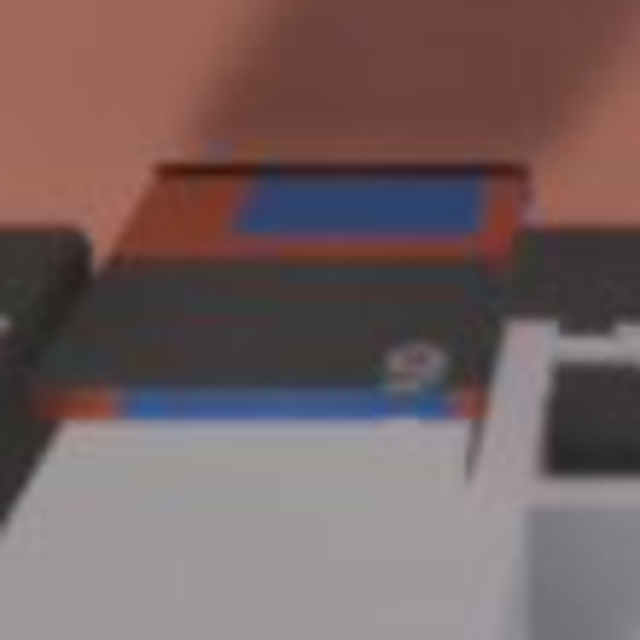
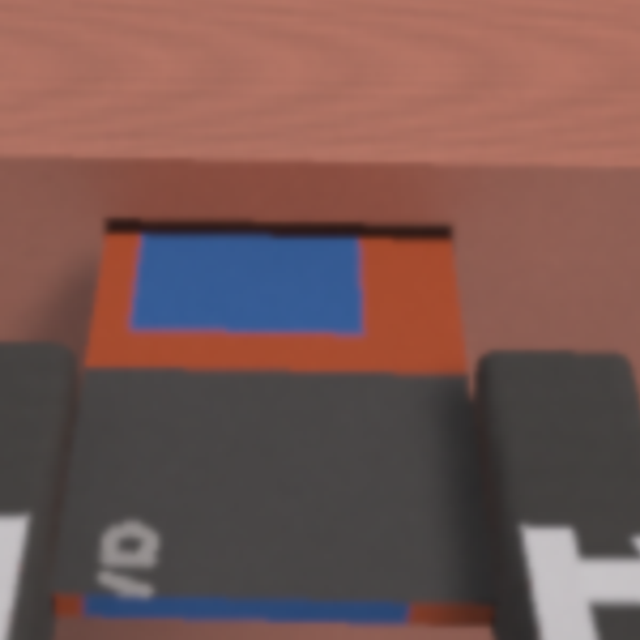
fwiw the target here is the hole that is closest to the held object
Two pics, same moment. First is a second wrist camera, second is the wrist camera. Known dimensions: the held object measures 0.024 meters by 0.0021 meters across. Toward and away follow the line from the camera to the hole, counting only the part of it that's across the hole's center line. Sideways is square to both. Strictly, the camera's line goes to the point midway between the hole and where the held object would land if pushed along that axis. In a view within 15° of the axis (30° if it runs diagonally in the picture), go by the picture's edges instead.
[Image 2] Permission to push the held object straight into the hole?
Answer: Yes. It's lined up and straight, so slide it straight in.
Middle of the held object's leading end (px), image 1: (341, 191)
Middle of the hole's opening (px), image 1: (343, 184)
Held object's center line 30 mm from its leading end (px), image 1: (263, 389)
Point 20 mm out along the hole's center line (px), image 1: (295, 304)
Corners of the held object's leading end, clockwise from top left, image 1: (154, 176), (526, 176), (527, 206), (156, 207)
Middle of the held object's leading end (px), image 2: (277, 248)
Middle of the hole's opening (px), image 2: (278, 237)
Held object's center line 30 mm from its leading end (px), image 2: (272, 582)
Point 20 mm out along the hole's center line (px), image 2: (275, 437)
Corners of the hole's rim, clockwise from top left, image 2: (102, 217), (455, 224), (453, 257), (103, 250)
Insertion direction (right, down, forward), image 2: [0.04, -0.47, 0.88]
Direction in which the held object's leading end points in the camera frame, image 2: [0.04, -0.47, 0.88]
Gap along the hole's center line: 1.3 mm
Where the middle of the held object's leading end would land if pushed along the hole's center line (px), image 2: (278, 237)
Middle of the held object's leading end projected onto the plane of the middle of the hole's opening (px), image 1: (343, 184)
